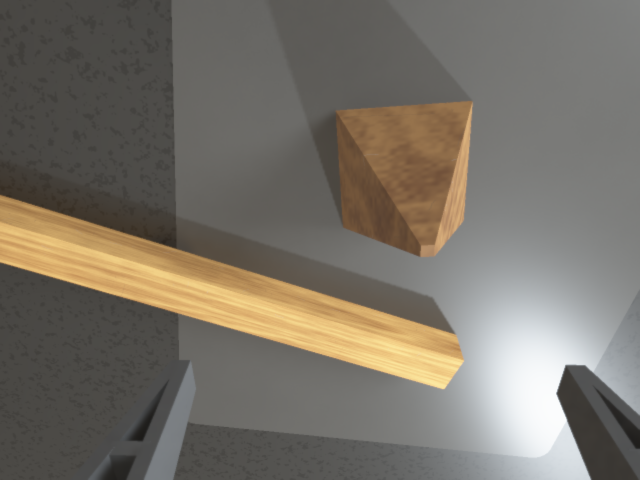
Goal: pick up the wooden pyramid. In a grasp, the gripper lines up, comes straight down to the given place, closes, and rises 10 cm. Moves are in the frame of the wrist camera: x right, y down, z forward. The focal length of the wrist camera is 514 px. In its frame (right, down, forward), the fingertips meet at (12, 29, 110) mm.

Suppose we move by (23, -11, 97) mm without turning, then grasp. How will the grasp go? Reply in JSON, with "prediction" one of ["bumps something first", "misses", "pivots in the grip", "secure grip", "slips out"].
{"prediction": "misses"}

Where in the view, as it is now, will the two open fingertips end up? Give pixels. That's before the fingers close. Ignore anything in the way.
(310, 283) and (504, 285)

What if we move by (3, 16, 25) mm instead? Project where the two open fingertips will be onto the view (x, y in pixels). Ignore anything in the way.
(227, 410) and (525, 414)

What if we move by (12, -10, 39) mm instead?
(268, 306) and (538, 308)

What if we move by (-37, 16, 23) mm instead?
(71, 415) and (374, 419)
